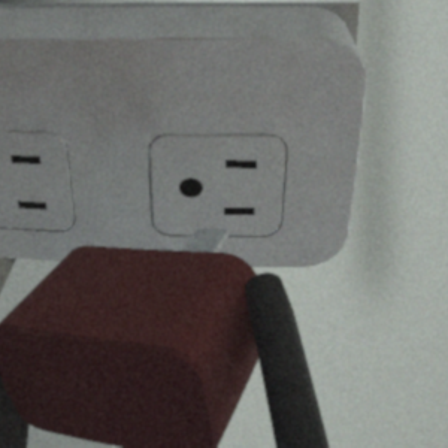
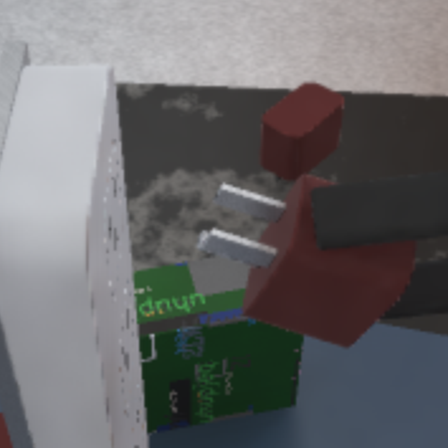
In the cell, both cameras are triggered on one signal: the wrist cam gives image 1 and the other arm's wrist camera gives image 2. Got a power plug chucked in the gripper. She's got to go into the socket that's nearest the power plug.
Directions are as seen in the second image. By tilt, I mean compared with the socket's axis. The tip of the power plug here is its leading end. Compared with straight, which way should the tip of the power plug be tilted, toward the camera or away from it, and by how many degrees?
Away from the camera, 8.2°
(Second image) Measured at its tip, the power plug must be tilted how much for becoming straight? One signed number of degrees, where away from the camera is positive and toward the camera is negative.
+8.2°
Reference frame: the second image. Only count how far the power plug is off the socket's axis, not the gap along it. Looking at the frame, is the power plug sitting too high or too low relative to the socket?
Too low
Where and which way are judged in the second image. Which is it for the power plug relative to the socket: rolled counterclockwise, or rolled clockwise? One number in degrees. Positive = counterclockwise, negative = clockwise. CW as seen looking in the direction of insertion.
10.5
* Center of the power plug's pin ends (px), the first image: [194, 257]
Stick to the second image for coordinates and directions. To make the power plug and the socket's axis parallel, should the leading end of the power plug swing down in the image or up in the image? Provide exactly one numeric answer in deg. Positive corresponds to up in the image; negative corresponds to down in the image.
-16.9
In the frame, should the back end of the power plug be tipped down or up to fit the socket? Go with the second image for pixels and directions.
up
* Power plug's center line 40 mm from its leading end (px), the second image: [368, 277]
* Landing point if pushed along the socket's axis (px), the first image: [197, 198]
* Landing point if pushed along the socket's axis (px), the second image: [116, 225]
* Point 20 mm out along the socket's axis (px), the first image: [215, 243]
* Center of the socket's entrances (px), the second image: [113, 222]
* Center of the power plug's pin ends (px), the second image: [205, 226]
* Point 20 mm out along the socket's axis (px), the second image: [201, 222]
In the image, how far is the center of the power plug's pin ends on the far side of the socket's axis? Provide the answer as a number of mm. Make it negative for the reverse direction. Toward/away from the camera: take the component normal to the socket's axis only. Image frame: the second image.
5.2
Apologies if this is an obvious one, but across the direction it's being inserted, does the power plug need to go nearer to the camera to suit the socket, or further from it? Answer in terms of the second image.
nearer
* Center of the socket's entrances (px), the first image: [217, 188]
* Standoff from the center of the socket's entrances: 20.9 mm
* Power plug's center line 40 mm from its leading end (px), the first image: [105, 384]
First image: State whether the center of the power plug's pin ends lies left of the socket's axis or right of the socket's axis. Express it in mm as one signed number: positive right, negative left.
-4.2
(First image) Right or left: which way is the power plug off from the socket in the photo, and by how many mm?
Left, 4.2 mm
